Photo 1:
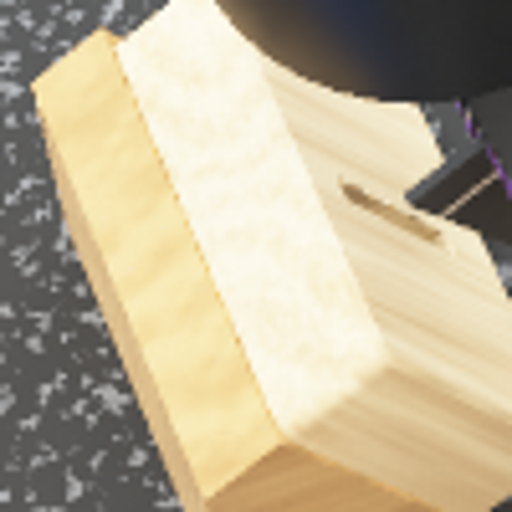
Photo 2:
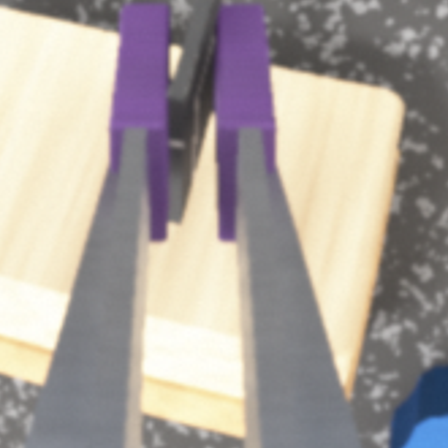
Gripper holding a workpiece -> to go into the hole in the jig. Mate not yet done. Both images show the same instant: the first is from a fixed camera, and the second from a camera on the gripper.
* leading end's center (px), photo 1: (457, 221)
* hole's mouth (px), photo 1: (396, 216)
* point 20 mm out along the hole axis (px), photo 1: (504, 133)
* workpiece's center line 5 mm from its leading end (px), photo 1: (483, 200)
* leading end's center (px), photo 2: (194, 150)
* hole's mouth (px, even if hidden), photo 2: (153, 179)
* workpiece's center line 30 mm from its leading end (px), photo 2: (199, 25)
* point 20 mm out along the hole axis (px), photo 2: (149, 98)
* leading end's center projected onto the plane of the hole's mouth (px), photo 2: (194, 178)
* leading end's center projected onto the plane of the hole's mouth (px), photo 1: (417, 251)
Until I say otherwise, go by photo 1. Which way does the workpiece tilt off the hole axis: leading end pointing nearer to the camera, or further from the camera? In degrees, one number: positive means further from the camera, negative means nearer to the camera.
4
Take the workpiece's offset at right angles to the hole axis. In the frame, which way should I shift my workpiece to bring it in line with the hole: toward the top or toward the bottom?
top
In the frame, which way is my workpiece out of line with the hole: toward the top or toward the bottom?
bottom
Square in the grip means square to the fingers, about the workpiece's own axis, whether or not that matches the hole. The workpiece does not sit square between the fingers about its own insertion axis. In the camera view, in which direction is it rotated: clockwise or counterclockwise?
Clockwise
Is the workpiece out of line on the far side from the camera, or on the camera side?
On the camera side, 2 mm.
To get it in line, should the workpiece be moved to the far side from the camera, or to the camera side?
To the far side from the camera, 2 mm.
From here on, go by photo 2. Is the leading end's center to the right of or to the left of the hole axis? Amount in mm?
right, 6 mm
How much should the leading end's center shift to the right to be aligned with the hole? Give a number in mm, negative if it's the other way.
-6
